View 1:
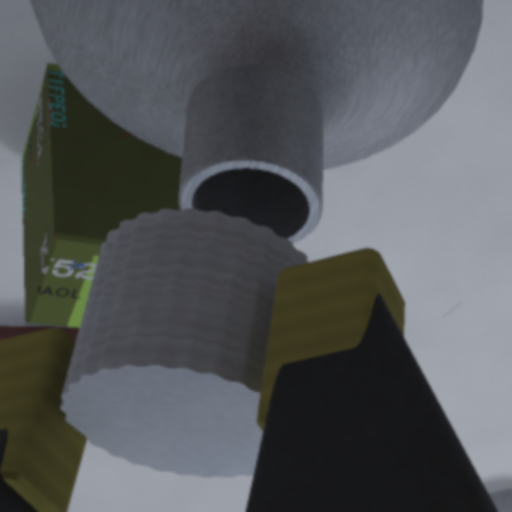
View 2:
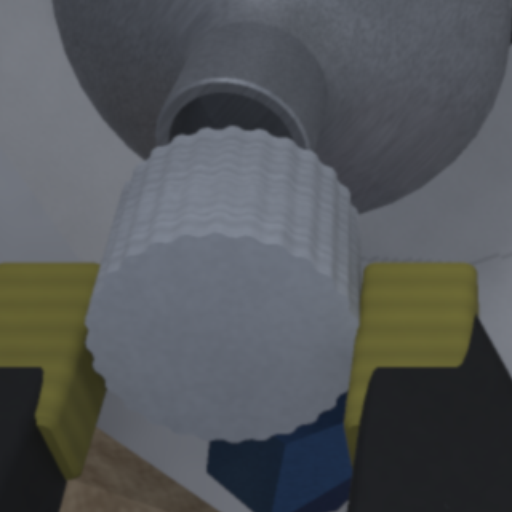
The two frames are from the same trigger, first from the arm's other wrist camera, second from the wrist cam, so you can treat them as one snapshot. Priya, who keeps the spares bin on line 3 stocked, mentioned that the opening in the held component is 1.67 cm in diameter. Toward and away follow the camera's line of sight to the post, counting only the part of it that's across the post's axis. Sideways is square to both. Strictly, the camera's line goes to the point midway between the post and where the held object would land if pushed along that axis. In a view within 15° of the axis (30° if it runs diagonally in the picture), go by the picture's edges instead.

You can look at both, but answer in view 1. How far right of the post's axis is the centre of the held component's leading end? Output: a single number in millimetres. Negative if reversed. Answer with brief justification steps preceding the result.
Leading end at (213, 278), post at (251, 208)
Gap along the axis ≈ 10.7 mm
Pushed straight on, it lands at (218, 197)
Its miss has a component of 33.2 px left
Scale that way ≈ 9.61 px/mm
Offset = 33.2 / 9.61 = 3.5 mm
Answer: -3.5
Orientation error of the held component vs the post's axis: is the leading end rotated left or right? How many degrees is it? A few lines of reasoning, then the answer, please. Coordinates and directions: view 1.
Leading end at (213, 278)
10 mm back along its center line: (196, 363)
If it were straight, that would be at (207, 362)
The difference has a component of 11.1 px left
At about 10.68 px/mm, that's 11.1 / 10.68 = 1.0 mm
Its rear end leans asin(1.0 / 10) = 6° that way, so its leading end points right
Answer: right, 6 degrees
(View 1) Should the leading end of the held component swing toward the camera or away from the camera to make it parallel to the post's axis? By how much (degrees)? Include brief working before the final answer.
Leading end at (213, 278)
10 mm back along its center line: (196, 363)
If it were straight, that would be at (207, 362)
The difference has a component of 2.6 px away from the camera
At about 5.6 px/mm, that's 2.6 / 5.6 = 0.5 mm
Its rear end leans asin(0.5 / 10) = 3° that way, so its leading end points toward the camera
Answer: away, 3 degrees
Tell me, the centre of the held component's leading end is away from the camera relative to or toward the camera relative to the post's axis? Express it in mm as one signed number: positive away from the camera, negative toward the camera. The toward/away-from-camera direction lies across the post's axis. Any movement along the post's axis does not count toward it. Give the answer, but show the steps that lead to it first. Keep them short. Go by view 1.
View 1: leading end at (213, 278), post at (251, 208)
View 2: leading end at (241, 232), post at (233, 150)
Let g be the gap along the axis, d the offset away from view 1's camera, and s the offset to the right in view 1
s ≈ -3.5 mm
In view 1 it looks 7.3 mm out along the axis: 0.76 g + 0.65 d + 0.01 s = 7.3
In view 2 it looks 6.8 mm out along the axis: 0.52 g - 0.85 d - 0.04 s = 6.8
Solving: g = 10.7 mm, d = -1.3 mm
Answer: -1.3
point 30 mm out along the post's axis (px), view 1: (238, 455)
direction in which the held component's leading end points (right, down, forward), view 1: [0.06, -0.87, 0.49]
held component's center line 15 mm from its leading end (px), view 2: (228, 331)
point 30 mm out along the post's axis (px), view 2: (159, 335)
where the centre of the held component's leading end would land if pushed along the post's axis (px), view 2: (261, 174)
